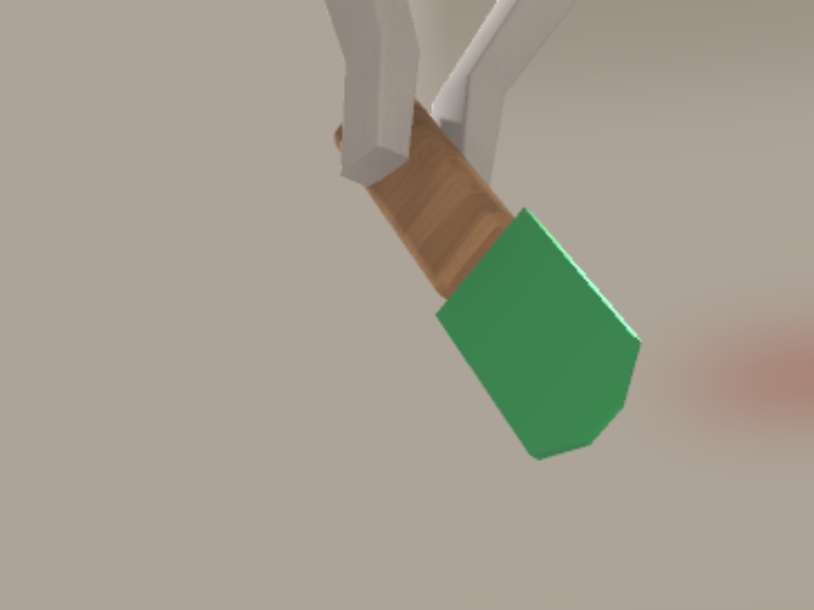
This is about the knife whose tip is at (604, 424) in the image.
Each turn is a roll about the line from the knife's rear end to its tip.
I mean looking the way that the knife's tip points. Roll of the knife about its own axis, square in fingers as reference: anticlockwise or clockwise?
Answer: anticlockwise
